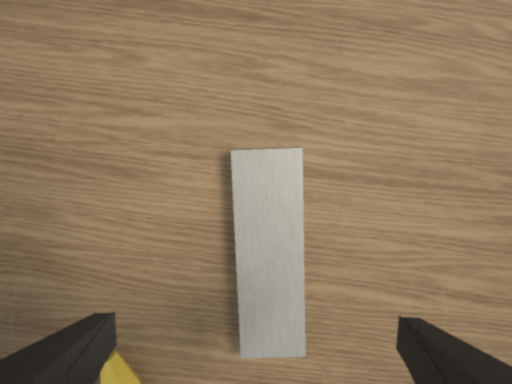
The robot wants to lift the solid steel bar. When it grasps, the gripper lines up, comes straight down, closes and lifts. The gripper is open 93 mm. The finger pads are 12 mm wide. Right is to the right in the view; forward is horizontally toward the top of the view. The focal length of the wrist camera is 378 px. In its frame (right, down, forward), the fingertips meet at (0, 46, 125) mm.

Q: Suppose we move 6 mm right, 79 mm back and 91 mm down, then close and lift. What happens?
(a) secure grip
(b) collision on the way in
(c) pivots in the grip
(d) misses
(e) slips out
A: d

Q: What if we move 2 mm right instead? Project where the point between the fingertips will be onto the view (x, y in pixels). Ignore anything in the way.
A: (263, 330)

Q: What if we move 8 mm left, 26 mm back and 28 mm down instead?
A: (237, 352)

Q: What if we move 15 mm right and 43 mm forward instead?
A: (303, 204)

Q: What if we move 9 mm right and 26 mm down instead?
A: (280, 294)

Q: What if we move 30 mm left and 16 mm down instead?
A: (175, 306)

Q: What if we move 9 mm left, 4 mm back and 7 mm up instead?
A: (228, 353)

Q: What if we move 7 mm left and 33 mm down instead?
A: (239, 287)

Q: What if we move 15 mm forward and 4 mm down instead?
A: (256, 282)
